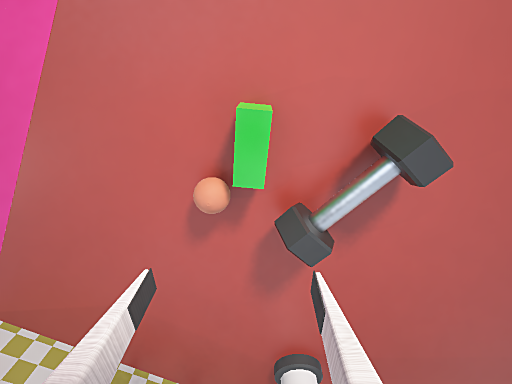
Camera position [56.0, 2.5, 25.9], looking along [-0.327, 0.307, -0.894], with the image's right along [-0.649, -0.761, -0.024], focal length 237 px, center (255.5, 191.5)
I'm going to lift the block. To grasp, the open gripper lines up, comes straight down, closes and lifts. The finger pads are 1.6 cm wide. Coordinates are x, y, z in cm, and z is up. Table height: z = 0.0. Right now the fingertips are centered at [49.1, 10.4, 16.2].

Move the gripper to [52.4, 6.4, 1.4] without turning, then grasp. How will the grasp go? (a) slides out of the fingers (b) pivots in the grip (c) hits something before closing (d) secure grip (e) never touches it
d
